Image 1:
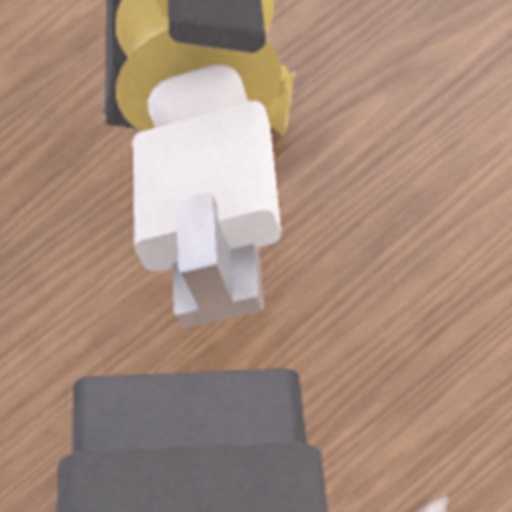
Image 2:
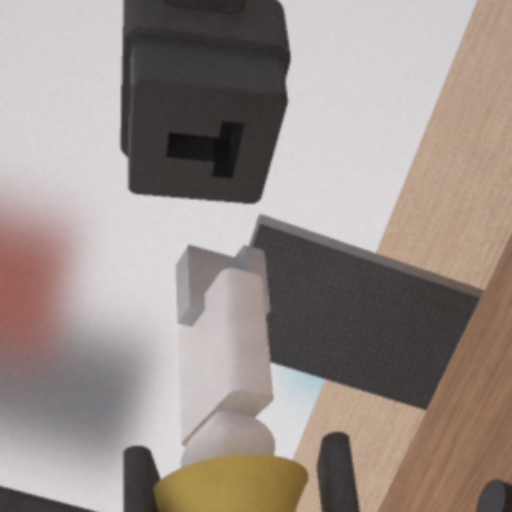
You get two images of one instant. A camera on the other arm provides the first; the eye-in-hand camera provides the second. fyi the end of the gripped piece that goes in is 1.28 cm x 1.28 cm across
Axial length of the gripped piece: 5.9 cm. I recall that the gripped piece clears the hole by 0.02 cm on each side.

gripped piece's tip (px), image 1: [210, 295]
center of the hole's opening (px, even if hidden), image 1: [188, 428]
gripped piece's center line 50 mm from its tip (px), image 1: [196, 55]
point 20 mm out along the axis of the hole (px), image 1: [183, 305]
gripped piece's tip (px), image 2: [214, 262]
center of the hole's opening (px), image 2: [203, 148]
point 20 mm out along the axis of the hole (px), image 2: [208, 233]
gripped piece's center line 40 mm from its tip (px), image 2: [227, 472]
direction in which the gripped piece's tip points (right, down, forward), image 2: [-0.07, -0.90, 0.43]
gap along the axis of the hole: 22.9 mm
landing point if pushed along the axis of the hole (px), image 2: [209, 166]
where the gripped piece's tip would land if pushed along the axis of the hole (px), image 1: [219, 433]

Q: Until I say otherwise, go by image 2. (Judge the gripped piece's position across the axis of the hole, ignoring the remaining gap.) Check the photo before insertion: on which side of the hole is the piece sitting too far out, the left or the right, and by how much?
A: The right, 0.9 mm

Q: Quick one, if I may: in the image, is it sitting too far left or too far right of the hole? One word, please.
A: right

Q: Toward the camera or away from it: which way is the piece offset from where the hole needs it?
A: Away

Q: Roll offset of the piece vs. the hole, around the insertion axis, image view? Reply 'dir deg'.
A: cw 16
